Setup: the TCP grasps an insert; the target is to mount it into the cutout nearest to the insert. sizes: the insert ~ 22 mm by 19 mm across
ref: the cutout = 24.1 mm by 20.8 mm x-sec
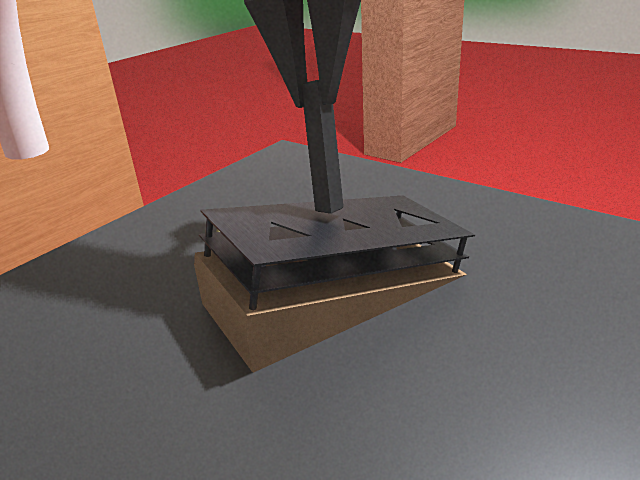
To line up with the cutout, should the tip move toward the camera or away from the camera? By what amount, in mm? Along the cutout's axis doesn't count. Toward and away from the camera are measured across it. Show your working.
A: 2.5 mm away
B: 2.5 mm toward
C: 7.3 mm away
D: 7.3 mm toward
Tip at (330, 211), cutout at (352, 225)
Gap along the axis ≈ 5.1 mm
Pushed straight in, it lands at (329, 217)
Its miss has a component of 3.5 px away from the camera
Scale that way ≈ 0.48 px/mm
Offset = 3.5 / 0.48 = 7.3 mm
=> D

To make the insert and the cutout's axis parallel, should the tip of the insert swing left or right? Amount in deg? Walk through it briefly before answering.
Tip at (330, 211)
50 mm back along its center line: (322, 144)
If it were straight, that would be at (340, 146)
The difference has a component of 18.3 px left
At about 1.38 px/mm, that's 18.3 / 1.38 = 13.3 mm
Its tail end leans asin(13.3 / 50) = 15° that way, so its tip points right
=> Left, 15 degrees

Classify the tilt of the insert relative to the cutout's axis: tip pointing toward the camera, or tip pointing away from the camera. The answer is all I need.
Toward

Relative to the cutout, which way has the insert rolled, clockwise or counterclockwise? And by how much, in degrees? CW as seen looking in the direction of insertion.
Counterclockwise, 31 degrees

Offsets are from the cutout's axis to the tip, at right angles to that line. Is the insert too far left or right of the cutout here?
left

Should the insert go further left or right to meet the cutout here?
right

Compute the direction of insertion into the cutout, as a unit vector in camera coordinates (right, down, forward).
[-0.14, 0.91, 0.39]

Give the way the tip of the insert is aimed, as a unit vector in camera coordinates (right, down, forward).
[0.11, 0.97, 0.22]

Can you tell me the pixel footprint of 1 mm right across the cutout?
1.3

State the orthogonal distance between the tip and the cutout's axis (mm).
20.0 mm
